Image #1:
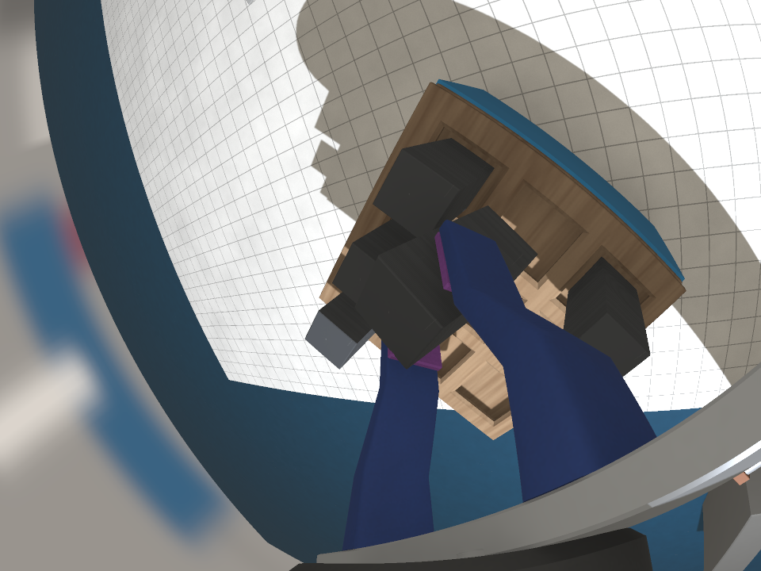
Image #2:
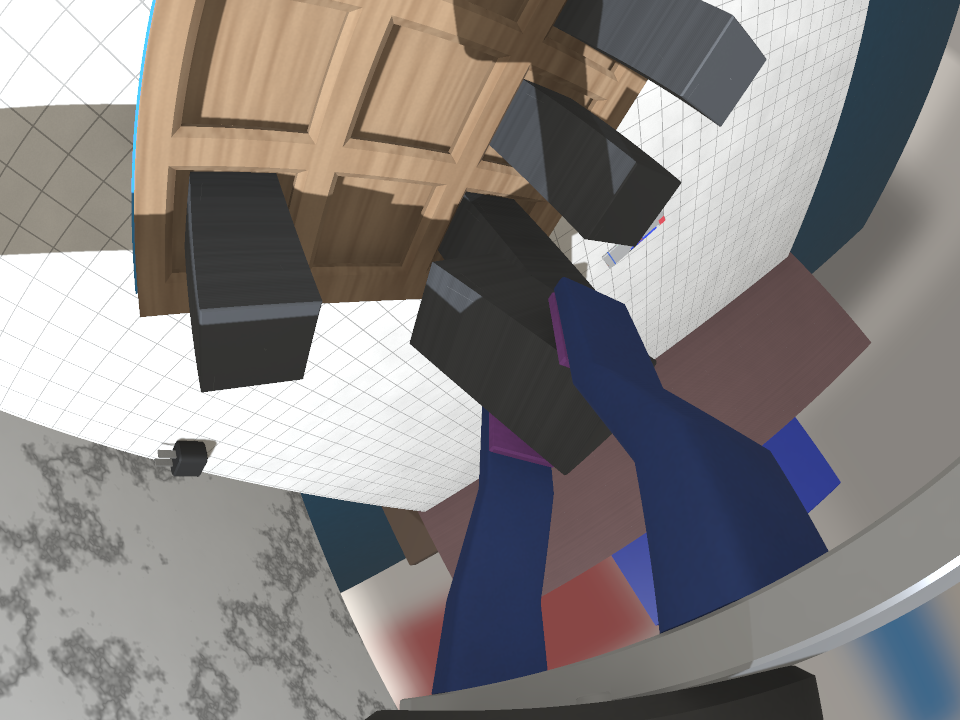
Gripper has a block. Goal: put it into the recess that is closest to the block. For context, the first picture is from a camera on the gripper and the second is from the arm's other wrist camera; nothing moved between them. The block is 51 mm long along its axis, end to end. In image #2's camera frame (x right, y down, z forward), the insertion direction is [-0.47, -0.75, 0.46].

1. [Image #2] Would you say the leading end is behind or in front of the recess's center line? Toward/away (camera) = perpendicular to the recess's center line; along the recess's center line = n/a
behind
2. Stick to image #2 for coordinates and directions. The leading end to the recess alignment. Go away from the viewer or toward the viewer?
toward
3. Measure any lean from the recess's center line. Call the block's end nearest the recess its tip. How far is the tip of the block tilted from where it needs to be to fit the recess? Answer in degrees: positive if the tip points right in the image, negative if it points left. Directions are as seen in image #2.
-17°
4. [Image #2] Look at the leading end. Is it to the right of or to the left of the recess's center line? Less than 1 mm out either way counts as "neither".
right
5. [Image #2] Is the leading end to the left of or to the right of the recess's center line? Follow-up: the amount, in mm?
8 mm right
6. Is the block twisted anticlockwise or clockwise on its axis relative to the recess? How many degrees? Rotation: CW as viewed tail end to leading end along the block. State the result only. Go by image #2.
0°
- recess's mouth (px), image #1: (532, 236)
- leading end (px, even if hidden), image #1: (495, 251)
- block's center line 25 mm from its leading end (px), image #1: (454, 278)
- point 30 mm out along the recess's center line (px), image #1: (521, 262)
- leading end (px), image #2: (452, 296)
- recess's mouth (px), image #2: (375, 229)
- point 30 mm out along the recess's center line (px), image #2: (414, 298)
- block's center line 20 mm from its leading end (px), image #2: (509, 338)
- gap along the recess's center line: 32 mm
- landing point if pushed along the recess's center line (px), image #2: (405, 225)
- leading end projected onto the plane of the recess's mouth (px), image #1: (511, 226)
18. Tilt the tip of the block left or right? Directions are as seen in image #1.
Left
